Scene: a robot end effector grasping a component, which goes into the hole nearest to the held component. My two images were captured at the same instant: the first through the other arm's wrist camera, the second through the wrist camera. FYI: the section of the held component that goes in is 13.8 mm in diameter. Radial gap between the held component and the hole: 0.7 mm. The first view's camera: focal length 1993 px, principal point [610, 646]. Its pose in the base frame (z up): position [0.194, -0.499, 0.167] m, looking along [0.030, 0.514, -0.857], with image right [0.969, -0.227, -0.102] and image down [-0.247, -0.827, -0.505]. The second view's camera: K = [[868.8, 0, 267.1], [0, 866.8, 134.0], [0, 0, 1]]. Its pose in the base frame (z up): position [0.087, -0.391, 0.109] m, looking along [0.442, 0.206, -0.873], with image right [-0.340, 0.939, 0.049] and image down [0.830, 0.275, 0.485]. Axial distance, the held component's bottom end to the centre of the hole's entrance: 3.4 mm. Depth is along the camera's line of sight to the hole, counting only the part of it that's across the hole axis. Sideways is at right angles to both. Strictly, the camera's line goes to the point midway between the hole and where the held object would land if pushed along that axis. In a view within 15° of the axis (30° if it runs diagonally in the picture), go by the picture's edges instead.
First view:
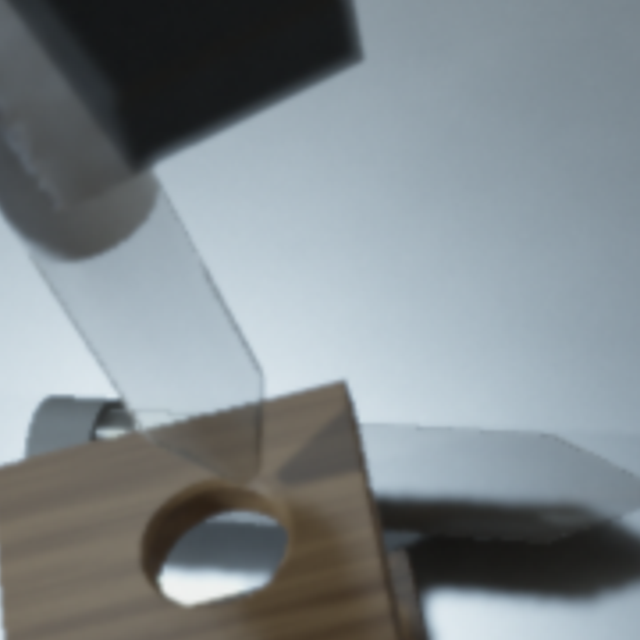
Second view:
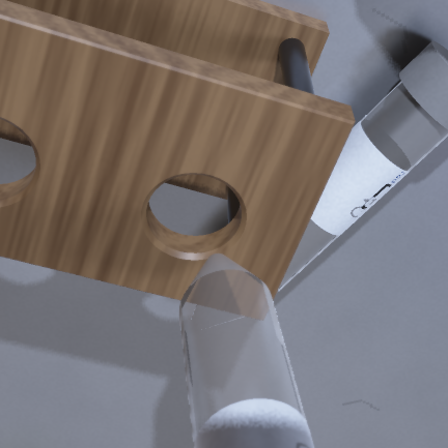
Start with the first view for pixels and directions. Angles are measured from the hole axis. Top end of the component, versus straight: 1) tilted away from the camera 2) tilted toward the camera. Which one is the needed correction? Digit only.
2

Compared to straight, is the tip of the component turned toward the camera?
Yes

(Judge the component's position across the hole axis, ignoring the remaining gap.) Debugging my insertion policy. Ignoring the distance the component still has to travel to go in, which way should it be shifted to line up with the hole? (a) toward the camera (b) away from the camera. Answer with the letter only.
a

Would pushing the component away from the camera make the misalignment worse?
Yes

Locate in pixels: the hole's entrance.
[216, 541]

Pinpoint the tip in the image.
[245, 471]

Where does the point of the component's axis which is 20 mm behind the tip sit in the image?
[171, 347]

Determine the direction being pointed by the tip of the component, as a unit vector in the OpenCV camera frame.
[0.22, 0.54, 0.81]

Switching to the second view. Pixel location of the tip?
[217, 262]

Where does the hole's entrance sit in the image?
[194, 217]

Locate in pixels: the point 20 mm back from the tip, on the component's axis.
[232, 341]

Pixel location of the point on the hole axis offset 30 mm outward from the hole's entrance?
[188, 350]

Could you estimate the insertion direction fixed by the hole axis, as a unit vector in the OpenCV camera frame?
[-0.05, -0.49, 0.87]

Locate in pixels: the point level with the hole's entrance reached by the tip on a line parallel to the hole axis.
[217, 249]

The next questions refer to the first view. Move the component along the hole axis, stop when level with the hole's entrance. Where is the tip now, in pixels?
[253, 490]

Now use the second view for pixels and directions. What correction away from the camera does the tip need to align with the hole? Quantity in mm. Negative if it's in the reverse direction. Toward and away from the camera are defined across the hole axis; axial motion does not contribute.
-6
